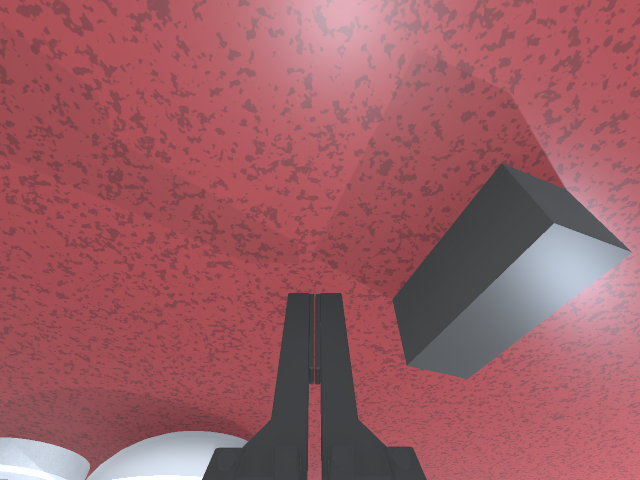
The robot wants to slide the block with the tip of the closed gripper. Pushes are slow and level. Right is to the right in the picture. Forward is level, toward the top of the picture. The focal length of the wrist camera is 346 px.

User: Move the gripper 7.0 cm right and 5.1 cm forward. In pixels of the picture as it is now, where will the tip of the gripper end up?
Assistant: [549, 187]

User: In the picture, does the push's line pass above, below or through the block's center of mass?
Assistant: Above it

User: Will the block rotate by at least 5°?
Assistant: Yes

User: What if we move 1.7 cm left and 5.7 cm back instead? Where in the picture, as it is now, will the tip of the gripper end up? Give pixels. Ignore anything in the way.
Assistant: [281, 376]

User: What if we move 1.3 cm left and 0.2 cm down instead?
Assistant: [282, 299]

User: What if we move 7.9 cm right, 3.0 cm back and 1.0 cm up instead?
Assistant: [501, 365]
